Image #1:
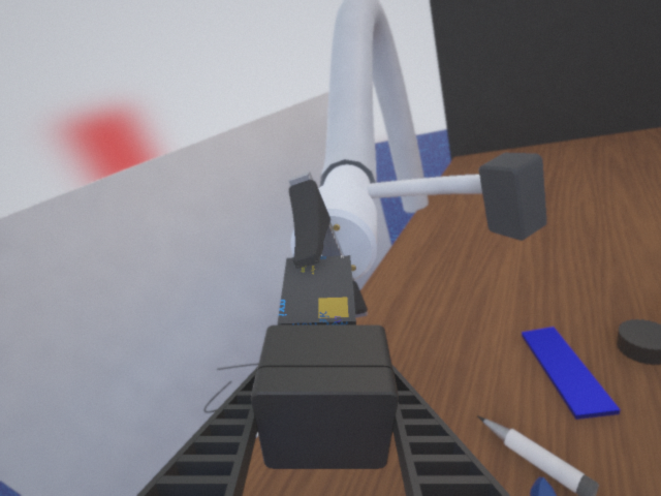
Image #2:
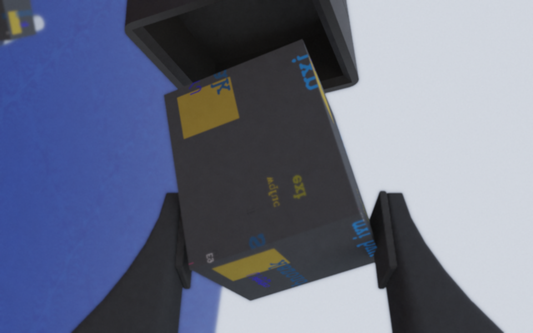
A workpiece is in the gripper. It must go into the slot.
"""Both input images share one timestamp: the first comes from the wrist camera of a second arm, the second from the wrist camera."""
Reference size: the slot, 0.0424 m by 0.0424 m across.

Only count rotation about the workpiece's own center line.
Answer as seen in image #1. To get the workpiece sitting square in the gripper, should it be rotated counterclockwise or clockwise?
Counterclockwise

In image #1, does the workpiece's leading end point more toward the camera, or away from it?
Toward
